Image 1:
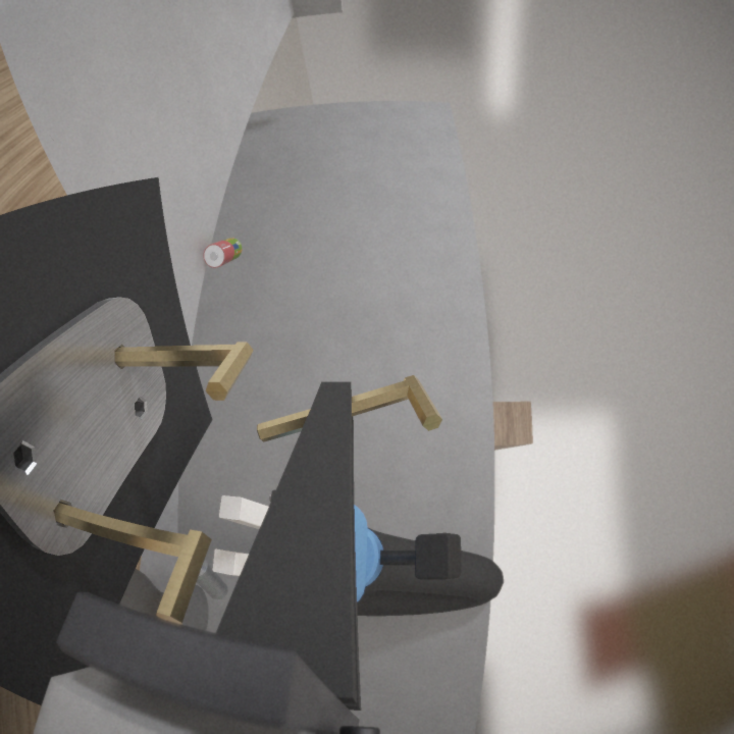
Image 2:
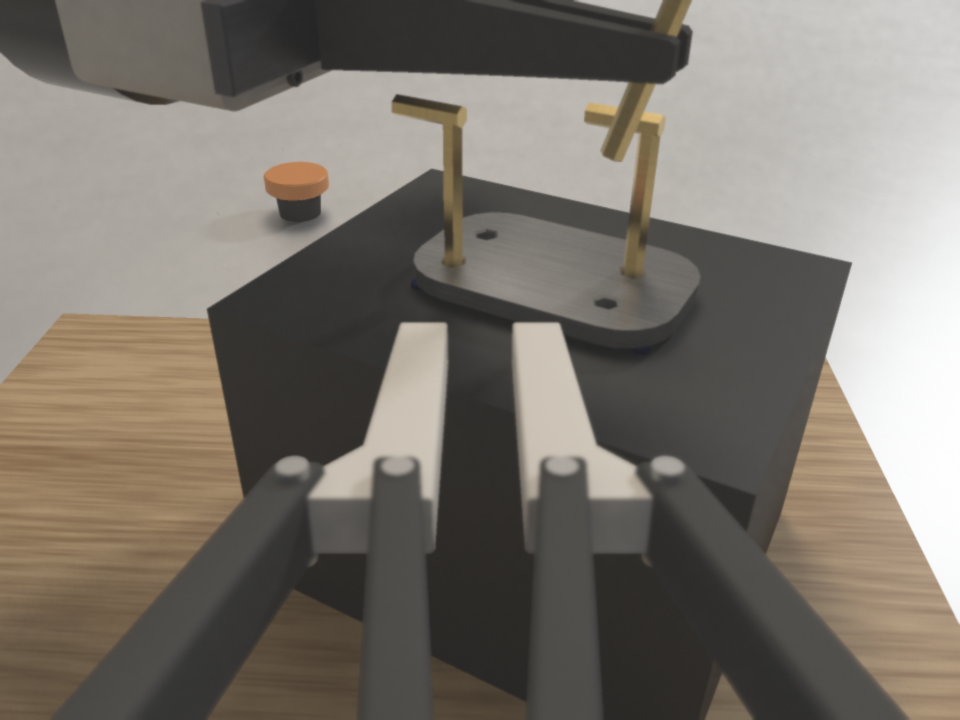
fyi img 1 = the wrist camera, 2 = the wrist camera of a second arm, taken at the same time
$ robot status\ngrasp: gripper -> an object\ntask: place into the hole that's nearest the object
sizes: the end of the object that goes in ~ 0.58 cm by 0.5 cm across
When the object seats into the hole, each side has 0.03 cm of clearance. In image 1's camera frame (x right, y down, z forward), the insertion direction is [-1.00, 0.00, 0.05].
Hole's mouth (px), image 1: (141, 407)
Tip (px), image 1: (259, 433)
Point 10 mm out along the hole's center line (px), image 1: (164, 409)
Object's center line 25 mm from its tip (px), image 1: (338, 410)
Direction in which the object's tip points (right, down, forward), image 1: [-0.96, 0.28, -0.07]
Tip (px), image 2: (610, 157)
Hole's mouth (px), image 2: (606, 301)
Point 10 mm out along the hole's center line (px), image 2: (610, 268)
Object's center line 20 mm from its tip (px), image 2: (646, 72)
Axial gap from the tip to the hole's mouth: 42 mm
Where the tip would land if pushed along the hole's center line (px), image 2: (594, 314)
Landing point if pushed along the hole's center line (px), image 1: (148, 426)
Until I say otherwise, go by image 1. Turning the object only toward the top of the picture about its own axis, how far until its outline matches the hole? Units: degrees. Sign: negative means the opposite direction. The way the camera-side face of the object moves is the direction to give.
2
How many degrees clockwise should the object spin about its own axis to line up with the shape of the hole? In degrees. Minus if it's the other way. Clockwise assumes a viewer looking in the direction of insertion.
2
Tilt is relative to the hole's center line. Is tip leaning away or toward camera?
toward
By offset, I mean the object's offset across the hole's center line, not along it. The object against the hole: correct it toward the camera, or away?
toward the camera
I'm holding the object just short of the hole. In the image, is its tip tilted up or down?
Down
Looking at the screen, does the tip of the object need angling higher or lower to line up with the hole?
Higher
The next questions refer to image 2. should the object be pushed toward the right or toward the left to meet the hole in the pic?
toward the right
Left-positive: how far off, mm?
3 mm
